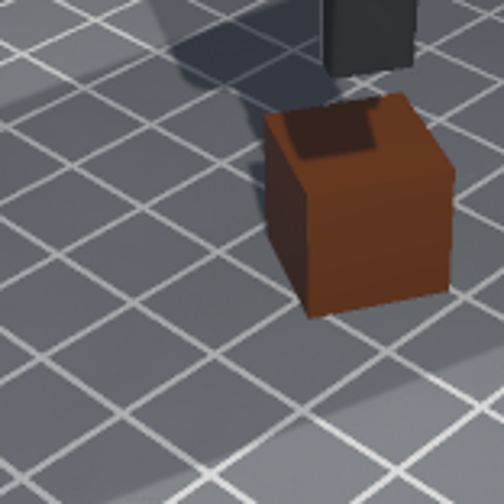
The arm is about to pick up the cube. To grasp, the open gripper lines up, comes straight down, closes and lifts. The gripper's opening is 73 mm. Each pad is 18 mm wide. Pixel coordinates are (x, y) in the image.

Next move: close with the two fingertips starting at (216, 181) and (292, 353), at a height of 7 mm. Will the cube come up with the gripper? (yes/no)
no
